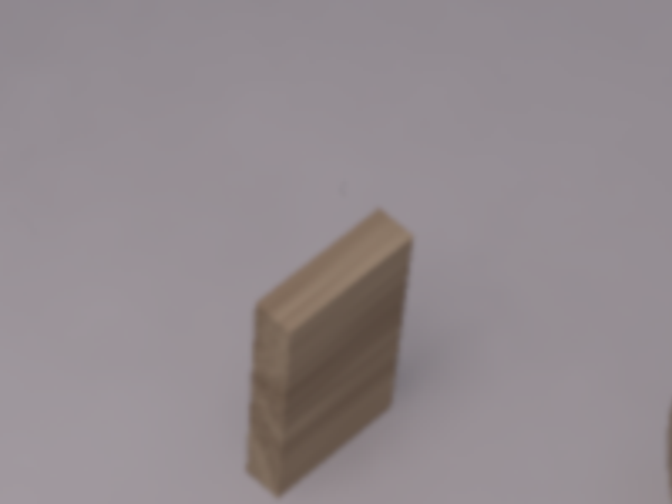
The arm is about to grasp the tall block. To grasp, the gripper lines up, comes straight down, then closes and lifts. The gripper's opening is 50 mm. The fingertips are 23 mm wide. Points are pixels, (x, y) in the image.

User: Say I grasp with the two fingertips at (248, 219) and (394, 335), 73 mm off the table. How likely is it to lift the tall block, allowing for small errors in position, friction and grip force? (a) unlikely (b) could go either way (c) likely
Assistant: b
